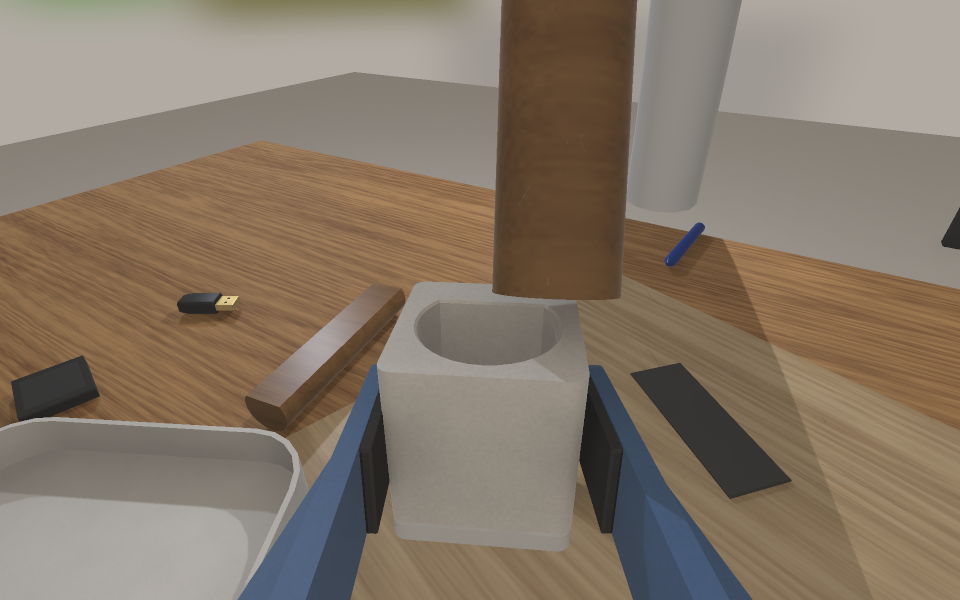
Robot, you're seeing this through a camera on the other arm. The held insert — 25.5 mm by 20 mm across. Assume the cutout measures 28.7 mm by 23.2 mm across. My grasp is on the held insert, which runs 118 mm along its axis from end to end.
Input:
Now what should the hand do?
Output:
Tilt the held insert's rear end 21.9 degrees toward the camera, pivoting on its leading end. Roll it 11.8 degrees clockwise, as seen from its rear end. Shift the held insert 13.1 mm left and 4.8 mm toward the camera. Then slide it straight in.

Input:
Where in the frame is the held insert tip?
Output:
(555, 294)

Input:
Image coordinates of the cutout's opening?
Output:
(488, 323)

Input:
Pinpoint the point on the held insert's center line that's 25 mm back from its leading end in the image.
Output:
(560, 167)

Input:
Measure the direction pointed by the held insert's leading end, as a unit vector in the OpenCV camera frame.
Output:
[-0.03, 1.00, 0.09]

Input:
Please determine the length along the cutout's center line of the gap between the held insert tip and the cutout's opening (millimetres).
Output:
4.7 mm

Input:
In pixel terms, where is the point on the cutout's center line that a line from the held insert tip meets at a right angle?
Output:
(488, 302)

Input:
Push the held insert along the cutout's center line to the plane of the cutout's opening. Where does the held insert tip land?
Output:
(553, 314)
